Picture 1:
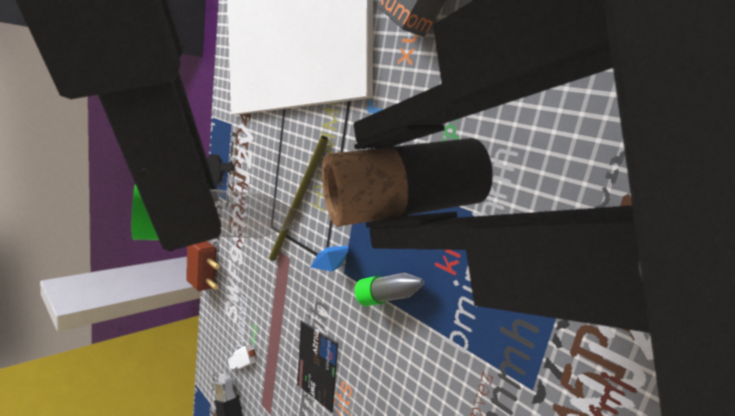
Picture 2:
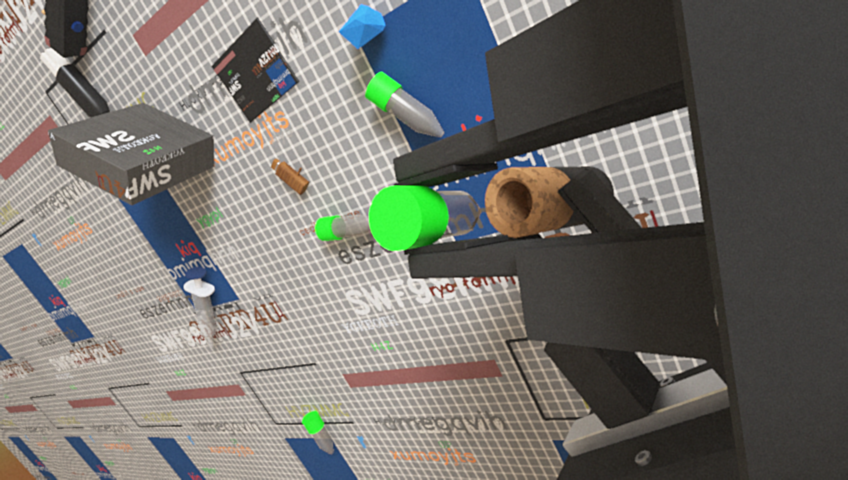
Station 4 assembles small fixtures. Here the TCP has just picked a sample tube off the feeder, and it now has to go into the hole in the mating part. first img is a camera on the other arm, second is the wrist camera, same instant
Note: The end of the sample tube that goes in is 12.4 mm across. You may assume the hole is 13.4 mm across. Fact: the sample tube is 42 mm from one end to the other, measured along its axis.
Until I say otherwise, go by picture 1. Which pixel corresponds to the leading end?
(301, 217)
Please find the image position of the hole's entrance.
(330, 190)
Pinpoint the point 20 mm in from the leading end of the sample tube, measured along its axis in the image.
(228, 214)
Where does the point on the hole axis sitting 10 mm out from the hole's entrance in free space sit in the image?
(296, 195)
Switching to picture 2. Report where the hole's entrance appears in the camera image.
(511, 202)
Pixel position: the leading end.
(476, 211)
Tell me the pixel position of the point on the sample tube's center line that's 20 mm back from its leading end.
(442, 214)
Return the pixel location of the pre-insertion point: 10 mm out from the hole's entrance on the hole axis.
(491, 204)
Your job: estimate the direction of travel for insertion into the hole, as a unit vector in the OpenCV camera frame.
[0.71, -0.11, 0.69]
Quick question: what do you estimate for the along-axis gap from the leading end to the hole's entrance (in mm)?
9.2
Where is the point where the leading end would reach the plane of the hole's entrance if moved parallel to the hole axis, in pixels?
(494, 209)
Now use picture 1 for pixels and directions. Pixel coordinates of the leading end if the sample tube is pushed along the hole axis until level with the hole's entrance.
(332, 213)
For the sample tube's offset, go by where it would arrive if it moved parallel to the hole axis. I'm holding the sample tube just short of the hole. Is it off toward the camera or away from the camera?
It's off away from the camera.
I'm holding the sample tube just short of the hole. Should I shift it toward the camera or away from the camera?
I should shift it toward the camera.
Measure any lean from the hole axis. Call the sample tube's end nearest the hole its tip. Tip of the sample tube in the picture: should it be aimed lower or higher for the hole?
higher
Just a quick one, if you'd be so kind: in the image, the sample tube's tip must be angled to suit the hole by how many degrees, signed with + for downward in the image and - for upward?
-12°
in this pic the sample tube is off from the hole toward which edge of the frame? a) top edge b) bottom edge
b
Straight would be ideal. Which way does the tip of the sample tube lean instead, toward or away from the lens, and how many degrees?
Away from the lens, 6°
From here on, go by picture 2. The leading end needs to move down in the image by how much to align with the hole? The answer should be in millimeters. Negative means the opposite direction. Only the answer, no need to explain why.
-1.5
